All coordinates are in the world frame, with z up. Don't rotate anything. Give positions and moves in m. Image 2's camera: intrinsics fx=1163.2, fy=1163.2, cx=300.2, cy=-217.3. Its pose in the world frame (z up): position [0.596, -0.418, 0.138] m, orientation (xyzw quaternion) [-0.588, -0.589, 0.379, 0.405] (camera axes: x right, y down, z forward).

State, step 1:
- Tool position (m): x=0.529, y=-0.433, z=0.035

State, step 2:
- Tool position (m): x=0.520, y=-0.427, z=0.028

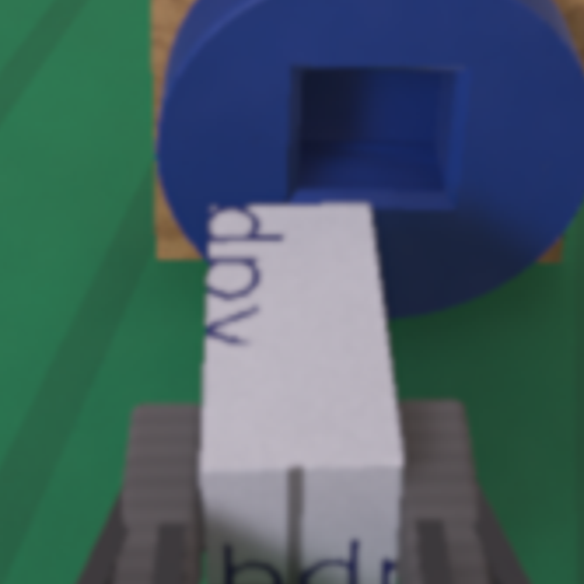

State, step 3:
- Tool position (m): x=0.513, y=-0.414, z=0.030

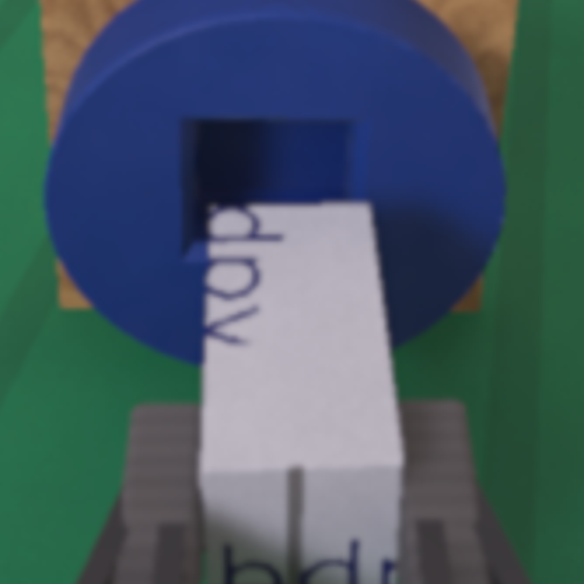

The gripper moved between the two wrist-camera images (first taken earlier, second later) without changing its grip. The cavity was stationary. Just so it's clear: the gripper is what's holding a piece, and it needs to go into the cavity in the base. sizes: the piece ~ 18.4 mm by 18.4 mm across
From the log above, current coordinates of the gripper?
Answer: x=0.513, y=-0.414, z=0.030
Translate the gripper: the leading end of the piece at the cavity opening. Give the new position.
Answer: x=0.505, y=-0.416, z=0.034
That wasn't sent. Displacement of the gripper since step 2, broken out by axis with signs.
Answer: x=-0.007, y=0.013, z=0.002
